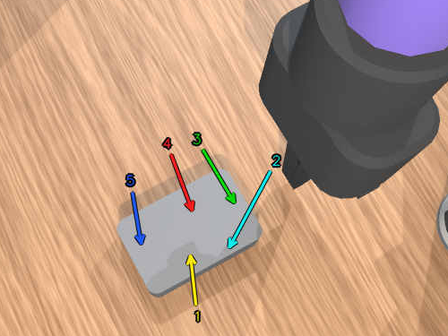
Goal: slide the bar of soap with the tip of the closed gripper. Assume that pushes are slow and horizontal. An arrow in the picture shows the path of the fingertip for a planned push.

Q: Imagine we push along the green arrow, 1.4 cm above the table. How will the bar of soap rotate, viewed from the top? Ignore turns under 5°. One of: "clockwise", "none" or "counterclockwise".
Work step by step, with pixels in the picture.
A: The push goes from (203, 150) to (234, 202).
In the picture, it goes mostly down.
The center of mass is at (189, 233).
The push's line passes right of the center of mass.
Pushing down, right of the center of mass, turns it clockwise.
Answer: clockwise
